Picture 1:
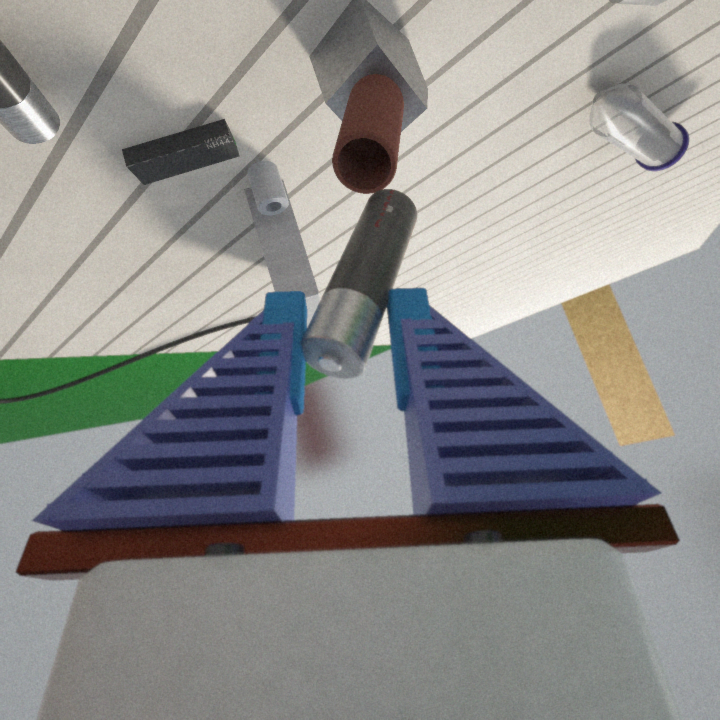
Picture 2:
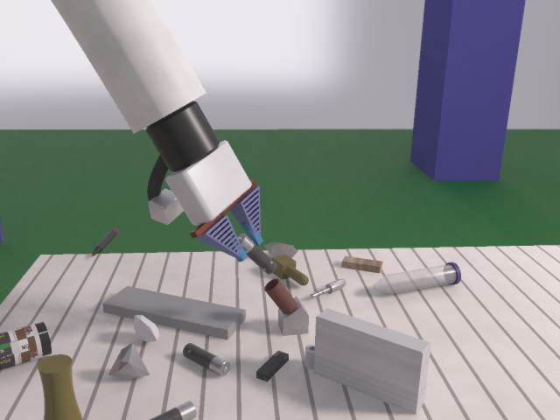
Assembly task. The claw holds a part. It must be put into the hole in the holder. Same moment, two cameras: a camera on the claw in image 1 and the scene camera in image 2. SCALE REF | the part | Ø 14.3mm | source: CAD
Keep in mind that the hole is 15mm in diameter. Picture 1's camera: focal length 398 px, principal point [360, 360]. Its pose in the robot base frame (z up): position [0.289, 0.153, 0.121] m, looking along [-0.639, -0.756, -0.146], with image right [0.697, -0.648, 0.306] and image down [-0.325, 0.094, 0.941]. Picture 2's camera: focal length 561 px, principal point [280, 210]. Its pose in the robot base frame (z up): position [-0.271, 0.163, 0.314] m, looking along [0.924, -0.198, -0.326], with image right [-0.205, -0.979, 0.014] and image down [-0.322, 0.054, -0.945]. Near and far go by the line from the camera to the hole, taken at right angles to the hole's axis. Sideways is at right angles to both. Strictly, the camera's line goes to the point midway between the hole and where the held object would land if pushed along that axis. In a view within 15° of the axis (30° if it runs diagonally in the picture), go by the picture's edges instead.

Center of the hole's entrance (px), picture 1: [364, 165]
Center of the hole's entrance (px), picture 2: [271, 284]
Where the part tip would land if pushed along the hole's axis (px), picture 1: [395, 183]
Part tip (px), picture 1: [391, 212]
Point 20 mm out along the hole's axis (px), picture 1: [355, 209]
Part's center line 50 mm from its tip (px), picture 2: [239, 239]
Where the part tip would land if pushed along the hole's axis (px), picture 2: [278, 277]
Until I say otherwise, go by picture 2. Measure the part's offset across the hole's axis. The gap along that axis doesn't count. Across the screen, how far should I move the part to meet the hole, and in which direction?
10.0 mm to the left
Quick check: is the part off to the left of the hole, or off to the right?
It's off to the right.
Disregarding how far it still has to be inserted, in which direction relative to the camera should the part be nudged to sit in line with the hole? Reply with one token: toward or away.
toward
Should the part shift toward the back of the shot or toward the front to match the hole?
Toward the front
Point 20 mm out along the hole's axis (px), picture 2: [260, 270]
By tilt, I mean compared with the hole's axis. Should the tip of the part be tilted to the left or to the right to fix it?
The tip should be tilted to the left.
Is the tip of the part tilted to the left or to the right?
The tip is tilted to the right.
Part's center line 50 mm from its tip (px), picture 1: [331, 360]
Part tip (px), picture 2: [271, 268]
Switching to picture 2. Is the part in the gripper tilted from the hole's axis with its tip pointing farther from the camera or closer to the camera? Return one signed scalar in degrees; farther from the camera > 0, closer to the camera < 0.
+6
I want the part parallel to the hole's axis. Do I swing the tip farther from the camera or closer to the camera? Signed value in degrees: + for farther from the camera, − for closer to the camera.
-6
